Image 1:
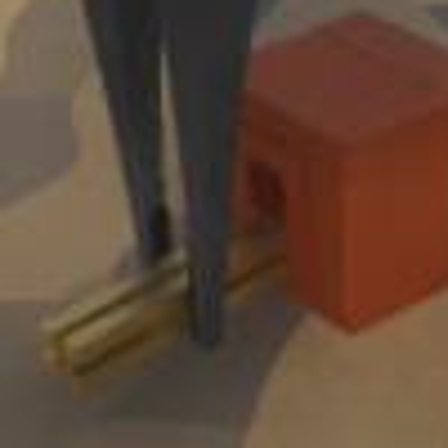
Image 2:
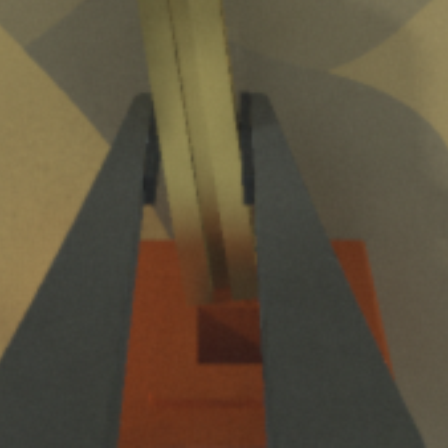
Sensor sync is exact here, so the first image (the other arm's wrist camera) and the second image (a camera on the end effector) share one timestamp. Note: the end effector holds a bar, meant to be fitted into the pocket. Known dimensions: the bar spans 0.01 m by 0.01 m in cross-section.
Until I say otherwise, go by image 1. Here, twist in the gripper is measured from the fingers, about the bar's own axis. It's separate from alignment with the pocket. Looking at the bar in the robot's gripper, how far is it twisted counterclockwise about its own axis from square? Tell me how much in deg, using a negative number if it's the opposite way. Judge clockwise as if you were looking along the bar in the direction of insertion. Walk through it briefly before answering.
Across its tip, its midline runs from (270, 219) to (271, 264)
Square in the fingers, that would run from (270, 219) to (271, 264)
So it's rolled about 0°
Answer: 0
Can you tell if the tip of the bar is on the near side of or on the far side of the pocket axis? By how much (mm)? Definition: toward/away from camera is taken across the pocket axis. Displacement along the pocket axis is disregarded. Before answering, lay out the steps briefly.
Image 1: tip at (270, 242), pocket at (265, 189)
Image 2: tip at (222, 278), pocket at (239, 334)
Let g be the gap along the axis, d the offset away from image 1's camera, and s the offset downward in image 1
s ≈ 9.5 mm
In image 1 it looks 3.0 mm out along the axis: 0.86 g + 0.52 d - 0.01 s = 3.0
In image 2 it looks -2.3 mm across the axis (right is positive): 0.78 d - 0.62 s = -2.3
Solving: g = 0.8 mm, d = 4.6 mm
Answer: 4.6 mm to the far side
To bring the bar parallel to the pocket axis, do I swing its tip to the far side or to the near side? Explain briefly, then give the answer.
Tip at (270, 242)
50 mm back along its center line: (65, 357)
If it were straight, that would be at (43, 342)
The difference has a component of 11.5 px to the near side
At about 2.15 px/mm, that's 11.5 / 2.15 = 5.3 mm
Its rear end leans asin(5.3 / 50) = 6° that way, so its tip points to the far side
Answer: near side
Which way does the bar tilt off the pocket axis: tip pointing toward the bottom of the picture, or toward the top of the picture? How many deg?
4 deg up
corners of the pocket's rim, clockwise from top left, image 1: (246, 152), (282, 174), (284, 225), (248, 202)
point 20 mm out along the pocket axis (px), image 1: (177, 226)
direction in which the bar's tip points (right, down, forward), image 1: [0.66, -0.33, 0.67]
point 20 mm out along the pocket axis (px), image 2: (239, 196)
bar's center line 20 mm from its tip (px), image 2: (203, 148)
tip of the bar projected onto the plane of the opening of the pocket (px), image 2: (222, 283)
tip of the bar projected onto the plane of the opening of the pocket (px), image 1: (274, 240)
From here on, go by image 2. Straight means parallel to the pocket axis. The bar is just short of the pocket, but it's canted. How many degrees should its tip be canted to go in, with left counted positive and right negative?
+7°
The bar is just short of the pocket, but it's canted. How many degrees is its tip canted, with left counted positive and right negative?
-7°
